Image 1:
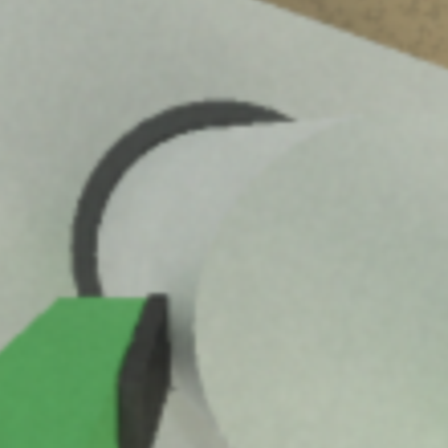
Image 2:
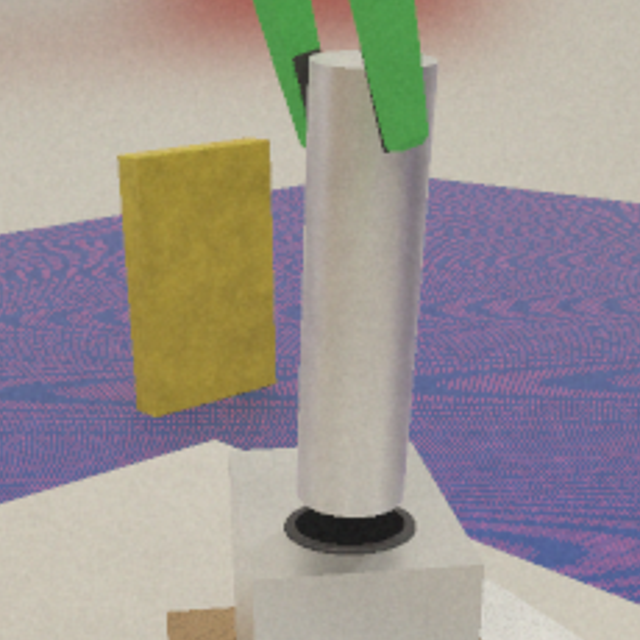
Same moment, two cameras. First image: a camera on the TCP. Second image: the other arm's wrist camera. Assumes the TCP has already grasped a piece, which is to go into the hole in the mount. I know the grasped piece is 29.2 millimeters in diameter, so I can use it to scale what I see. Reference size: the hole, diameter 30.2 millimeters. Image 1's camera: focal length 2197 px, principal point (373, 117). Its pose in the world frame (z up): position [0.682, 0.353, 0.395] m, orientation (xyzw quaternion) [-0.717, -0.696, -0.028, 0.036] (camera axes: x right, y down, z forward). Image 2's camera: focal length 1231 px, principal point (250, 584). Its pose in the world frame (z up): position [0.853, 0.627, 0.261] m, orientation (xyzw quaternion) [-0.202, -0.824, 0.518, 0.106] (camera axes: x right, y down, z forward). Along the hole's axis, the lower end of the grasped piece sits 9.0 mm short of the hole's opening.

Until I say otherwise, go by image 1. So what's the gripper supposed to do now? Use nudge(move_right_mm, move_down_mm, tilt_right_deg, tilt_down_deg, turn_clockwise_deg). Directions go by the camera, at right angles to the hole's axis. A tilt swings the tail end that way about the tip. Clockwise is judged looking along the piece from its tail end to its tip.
nudge(0.0, 0.0, -5, 0, 0)
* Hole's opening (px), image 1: (220, 248)
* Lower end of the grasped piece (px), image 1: (221, 252)
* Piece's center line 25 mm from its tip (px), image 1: (248, 262)
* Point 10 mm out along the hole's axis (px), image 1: (221, 252)
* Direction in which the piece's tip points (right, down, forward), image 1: [-0.18, 0.02, 0.98]
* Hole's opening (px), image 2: (349, 522)
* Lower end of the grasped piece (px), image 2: (349, 492)
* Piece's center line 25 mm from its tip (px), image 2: (354, 406)
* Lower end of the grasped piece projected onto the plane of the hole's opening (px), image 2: (349, 522)
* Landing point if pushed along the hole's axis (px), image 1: (220, 248)
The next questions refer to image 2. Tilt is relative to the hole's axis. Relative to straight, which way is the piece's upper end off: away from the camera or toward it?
Its upper end is off toward the camera.
